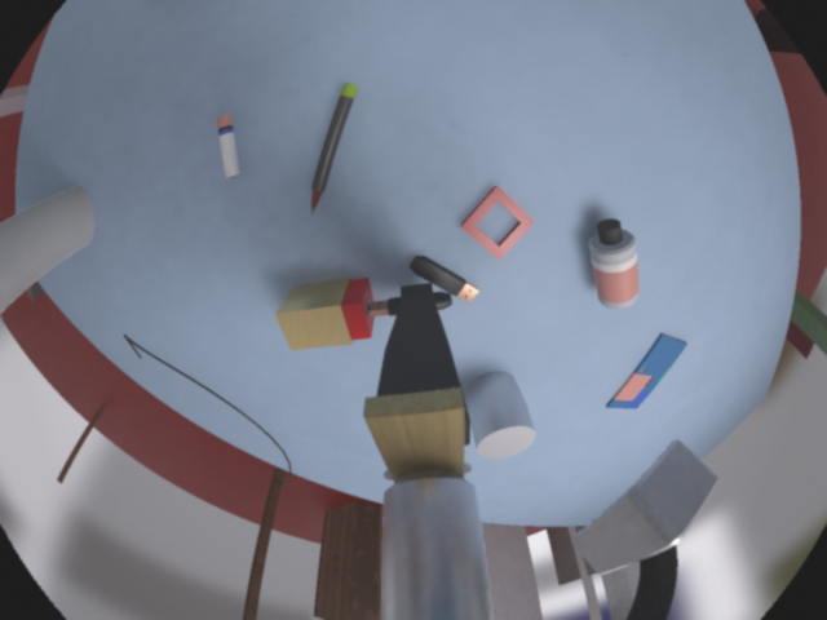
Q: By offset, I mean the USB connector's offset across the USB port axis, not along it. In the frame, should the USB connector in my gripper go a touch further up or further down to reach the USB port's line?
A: up
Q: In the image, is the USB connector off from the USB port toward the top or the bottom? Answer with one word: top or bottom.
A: bottom
